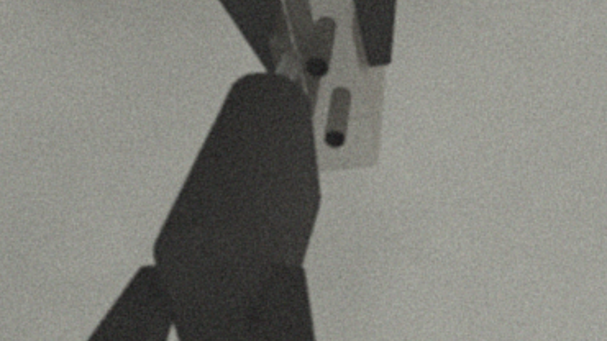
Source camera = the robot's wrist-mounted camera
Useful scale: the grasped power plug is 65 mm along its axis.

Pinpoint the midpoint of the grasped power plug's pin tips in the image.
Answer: [298, 95]

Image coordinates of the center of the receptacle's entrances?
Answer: [326, 104]

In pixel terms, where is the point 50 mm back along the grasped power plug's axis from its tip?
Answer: [237, 255]

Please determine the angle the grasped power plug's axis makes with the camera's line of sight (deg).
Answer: 36.3°

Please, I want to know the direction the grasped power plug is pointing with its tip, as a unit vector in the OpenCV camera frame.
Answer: [0.18, -0.66, 0.73]

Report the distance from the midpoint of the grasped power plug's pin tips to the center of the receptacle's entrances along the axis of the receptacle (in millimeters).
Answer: 0.8 mm

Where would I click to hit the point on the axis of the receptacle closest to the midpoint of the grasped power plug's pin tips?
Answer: [326, 107]

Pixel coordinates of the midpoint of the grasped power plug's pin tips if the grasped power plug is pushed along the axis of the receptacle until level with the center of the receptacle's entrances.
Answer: [298, 93]

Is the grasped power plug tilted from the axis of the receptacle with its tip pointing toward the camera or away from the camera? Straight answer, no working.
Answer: toward

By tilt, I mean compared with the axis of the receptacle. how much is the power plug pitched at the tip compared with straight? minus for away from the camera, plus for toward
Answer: +1.8°

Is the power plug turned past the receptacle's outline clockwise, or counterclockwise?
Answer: clockwise

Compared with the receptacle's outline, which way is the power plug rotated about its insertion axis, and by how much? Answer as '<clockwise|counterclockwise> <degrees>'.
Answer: clockwise 7.0

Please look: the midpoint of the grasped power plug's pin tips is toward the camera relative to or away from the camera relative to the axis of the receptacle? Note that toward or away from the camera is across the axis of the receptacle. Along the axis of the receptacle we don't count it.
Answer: toward

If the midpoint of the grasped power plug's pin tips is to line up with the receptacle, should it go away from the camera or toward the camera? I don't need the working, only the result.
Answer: away

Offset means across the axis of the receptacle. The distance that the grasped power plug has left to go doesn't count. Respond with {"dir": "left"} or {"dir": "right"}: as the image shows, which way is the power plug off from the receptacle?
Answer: {"dir": "left"}

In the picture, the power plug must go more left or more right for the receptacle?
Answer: More right

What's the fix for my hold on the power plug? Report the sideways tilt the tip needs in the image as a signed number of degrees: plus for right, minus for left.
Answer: -5.0°

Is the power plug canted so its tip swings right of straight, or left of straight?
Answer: Right
